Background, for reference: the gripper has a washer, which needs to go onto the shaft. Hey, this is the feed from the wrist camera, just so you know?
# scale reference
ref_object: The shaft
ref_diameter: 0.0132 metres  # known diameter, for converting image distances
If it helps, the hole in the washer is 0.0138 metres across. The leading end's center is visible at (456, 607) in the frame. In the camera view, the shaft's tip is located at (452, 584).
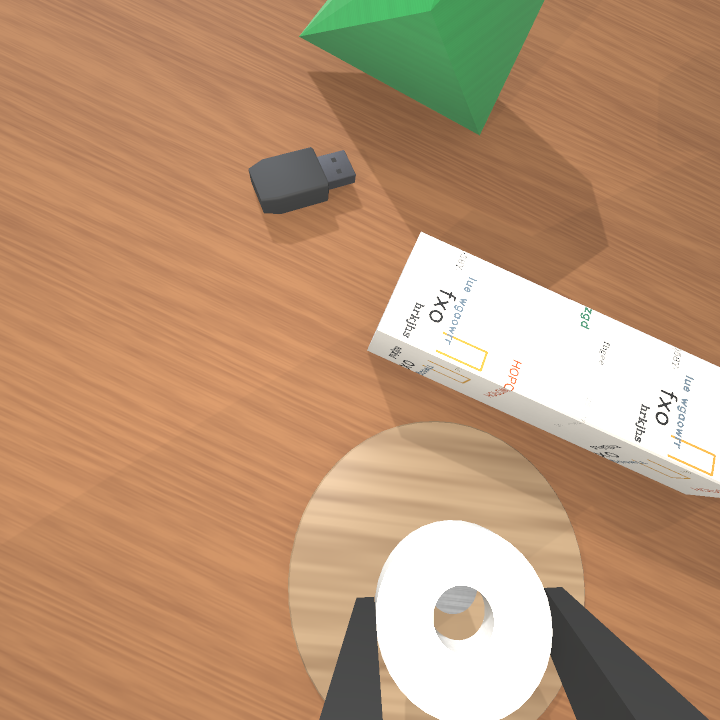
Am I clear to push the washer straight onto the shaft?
No. Tilt the washer's tail end 7° right, pivoting on its leading end. Shift the washer 4.3 mm up in the image. Then push it straight on.

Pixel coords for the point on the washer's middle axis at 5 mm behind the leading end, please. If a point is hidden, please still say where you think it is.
(461, 616)

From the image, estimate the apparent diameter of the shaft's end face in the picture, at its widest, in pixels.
58

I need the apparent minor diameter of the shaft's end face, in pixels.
50

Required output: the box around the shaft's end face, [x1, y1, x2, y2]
[427, 556, 477, 614]

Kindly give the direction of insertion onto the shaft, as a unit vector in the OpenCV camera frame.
[-0.12, 0.25, 0.96]

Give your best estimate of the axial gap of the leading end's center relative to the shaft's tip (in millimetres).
2.5

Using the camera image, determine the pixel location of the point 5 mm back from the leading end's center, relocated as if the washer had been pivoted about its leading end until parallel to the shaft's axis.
(464, 616)

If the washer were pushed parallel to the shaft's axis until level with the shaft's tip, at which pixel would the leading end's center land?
(452, 603)

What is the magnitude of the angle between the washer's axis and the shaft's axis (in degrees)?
7
